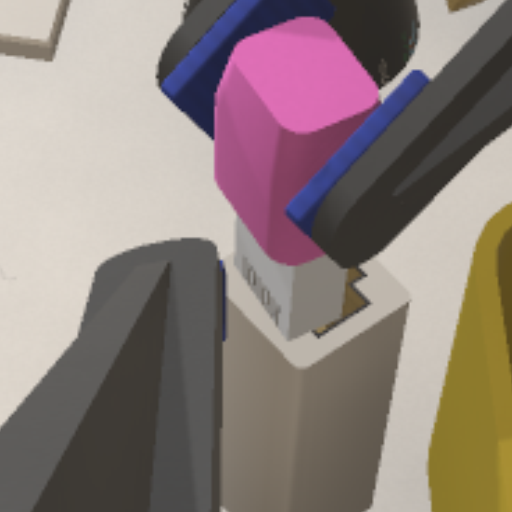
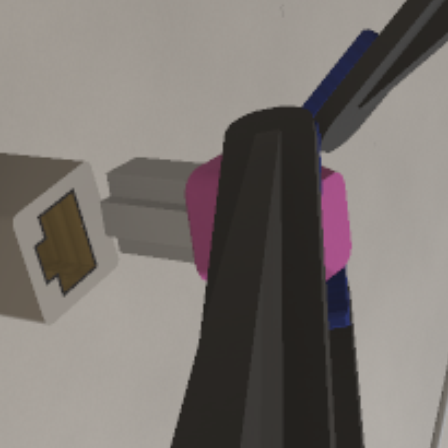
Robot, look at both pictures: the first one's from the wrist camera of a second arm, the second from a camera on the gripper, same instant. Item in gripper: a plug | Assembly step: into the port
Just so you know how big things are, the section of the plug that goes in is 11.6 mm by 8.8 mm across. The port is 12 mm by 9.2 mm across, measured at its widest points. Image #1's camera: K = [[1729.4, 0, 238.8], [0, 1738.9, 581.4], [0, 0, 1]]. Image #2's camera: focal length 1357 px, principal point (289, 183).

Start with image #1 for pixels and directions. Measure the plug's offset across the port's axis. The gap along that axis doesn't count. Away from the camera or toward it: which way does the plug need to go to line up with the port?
away

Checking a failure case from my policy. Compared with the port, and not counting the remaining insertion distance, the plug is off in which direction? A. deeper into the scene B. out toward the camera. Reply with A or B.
B

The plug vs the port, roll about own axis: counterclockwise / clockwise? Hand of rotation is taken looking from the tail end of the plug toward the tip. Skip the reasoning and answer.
clockwise
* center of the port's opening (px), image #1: (308, 284)
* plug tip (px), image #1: (286, 292)
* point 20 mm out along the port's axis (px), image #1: (321, 162)
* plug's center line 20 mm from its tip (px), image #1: (297, 165)
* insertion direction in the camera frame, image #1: [-0.03, 0.47, 0.88]
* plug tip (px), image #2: (126, 204)
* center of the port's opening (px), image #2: (68, 242)
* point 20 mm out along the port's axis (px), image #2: (184, 259)
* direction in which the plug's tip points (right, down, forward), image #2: [-0.84, -0.08, 0.53]
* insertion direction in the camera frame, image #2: [-0.84, -0.08, 0.53]
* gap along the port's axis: 6.7 mm
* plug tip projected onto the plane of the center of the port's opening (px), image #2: (89, 199)
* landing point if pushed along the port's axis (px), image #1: (283, 329)
